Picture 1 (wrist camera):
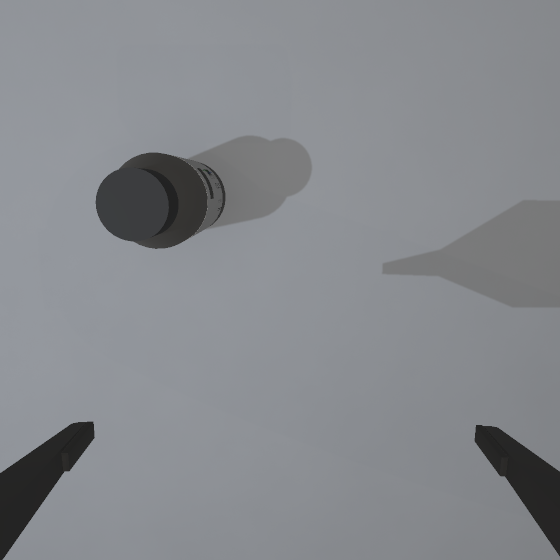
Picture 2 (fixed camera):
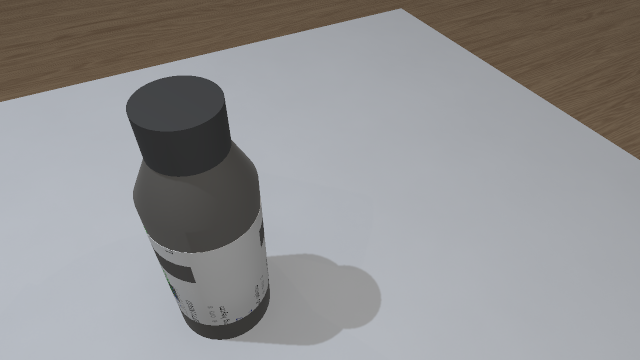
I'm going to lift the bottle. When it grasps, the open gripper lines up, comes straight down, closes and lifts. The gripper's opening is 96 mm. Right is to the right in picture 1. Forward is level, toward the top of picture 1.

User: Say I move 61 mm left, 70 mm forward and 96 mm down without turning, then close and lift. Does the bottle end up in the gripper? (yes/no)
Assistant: no

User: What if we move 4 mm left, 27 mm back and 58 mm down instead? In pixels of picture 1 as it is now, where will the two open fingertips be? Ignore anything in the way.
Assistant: (146, 417) and (398, 420)

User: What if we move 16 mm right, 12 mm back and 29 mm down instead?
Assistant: (181, 418) and (485, 421)

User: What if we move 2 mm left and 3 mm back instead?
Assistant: (88, 440) and (466, 444)

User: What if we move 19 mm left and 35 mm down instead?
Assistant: (77, 374) and (373, 377)

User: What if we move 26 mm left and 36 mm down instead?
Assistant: (56, 373) and (350, 376)

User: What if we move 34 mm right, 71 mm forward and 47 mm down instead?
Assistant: (242, 151) and (544, 152)

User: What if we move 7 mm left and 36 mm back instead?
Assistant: (78, 553) and (437, 558)
